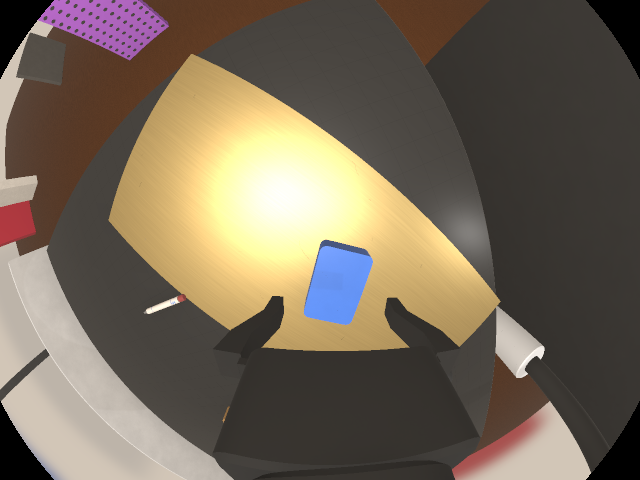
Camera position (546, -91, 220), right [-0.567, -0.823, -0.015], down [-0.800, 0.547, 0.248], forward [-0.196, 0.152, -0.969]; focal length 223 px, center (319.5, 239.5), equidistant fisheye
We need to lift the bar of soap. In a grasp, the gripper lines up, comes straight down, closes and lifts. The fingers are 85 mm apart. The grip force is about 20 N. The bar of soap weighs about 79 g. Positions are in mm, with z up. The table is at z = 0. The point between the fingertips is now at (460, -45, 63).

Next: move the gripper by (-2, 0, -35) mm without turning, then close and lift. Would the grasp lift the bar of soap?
No

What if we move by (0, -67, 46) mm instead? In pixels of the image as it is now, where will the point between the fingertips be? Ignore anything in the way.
(429, 288)

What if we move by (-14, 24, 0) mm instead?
(320, 331)

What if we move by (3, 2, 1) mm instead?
(330, 305)

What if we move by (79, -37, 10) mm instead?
(317, 199)

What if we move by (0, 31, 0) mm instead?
(304, 323)

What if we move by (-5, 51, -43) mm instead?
(295, 311)

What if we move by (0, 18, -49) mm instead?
(318, 290)

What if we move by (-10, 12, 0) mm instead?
(329, 321)
